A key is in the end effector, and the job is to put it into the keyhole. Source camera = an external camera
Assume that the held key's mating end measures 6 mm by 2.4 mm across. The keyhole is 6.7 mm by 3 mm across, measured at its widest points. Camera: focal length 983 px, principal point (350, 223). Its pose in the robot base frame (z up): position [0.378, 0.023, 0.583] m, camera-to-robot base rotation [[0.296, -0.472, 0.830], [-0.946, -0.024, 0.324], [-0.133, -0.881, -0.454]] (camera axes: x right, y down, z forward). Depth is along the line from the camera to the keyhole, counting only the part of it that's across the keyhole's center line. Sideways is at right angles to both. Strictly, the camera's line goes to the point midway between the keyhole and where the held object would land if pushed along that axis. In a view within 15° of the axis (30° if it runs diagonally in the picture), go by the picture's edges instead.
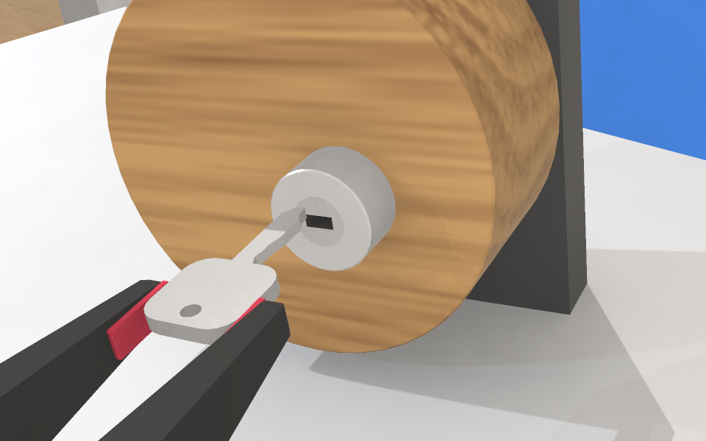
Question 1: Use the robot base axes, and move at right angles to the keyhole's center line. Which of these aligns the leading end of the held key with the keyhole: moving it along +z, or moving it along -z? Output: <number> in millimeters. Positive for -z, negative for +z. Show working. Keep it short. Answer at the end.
Move toward the bottom of the picture ≈ 3.9 mm, along [-0.12, -0.65, -0.75]
Move to the far side ≈ 3.4 mm, along [0.13, 0.74, -0.66]
z: 3.9 × -0.75 + 3.4 × -0.66 = -5.2 mm
Final answer: 5.2
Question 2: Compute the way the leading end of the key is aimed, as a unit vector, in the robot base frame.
[0.98, -0.20, 0.05]
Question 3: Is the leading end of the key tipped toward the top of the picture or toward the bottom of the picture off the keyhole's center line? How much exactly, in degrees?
up, 1 degree
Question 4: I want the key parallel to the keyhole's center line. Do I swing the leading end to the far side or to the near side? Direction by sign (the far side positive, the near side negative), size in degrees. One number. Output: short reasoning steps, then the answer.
If it were straight, the key would be seen about 42° from end-on
It's seen about 45° from end-on
Its rear end leans 45 - 42 = 3° to the far side, so its leading end points to the near side
Final answer: 3
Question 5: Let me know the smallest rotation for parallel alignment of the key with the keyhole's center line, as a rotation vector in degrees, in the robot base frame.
[0, 3, 1]
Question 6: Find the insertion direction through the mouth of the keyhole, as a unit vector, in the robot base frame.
[0.98, -0.18, 0.00]
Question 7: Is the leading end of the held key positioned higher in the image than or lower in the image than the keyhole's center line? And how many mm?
higher, 3.9 mm
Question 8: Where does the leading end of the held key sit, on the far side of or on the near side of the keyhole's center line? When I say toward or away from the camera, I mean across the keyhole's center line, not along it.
near side
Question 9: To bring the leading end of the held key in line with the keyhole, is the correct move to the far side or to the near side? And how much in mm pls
far side, 3.4 mm
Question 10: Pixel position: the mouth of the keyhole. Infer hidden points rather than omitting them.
(319, 221)
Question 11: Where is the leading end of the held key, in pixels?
(302, 212)
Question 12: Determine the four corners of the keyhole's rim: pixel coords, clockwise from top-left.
(304, 214), (331, 217), (333, 229), (306, 226)
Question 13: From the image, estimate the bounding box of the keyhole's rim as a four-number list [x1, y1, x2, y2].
[304, 214, 333, 229]
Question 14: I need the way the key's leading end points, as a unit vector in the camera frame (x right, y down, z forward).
[0.47, -0.50, 0.73]
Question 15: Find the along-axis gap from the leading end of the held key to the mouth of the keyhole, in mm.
5.6 mm
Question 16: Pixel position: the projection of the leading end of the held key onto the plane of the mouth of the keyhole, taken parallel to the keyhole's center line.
(315, 200)
